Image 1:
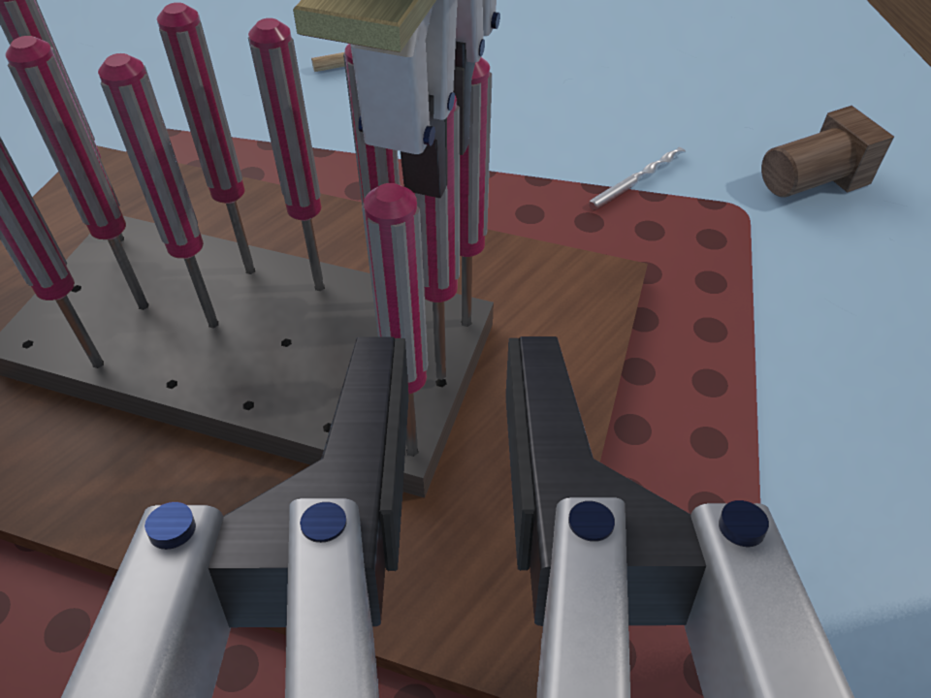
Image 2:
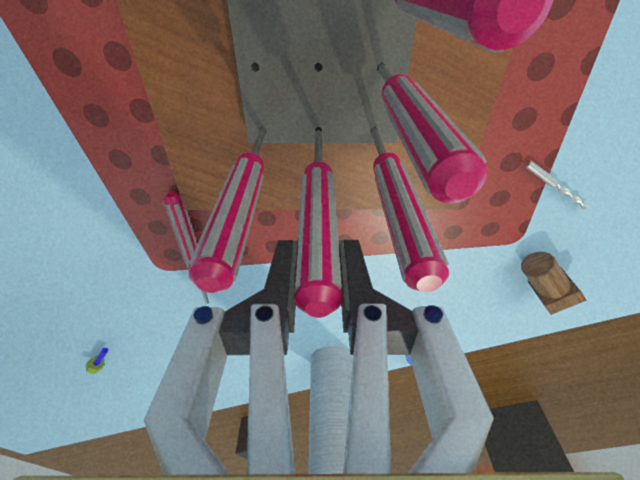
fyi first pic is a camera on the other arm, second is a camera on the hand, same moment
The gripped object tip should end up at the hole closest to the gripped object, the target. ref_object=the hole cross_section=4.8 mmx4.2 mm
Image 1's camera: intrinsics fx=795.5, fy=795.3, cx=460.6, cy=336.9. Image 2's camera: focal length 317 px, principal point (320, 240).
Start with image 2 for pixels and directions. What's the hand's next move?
It's lined up and straight, so push it straight in.
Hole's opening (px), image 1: (441, 382)
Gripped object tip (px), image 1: (440, 376)
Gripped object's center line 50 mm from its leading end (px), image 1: (437, 287)
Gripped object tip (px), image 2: (318, 133)
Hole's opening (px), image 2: (318, 130)
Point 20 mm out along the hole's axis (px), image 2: (318, 144)
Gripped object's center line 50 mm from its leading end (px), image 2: (318, 175)
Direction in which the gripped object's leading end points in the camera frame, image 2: [0.00, -0.64, 0.77]
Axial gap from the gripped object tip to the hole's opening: 4.3 mm
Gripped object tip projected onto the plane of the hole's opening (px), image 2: (318, 130)
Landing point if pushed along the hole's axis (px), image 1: (441, 382)

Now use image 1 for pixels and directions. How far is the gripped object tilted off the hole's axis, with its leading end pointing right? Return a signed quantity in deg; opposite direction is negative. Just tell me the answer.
0
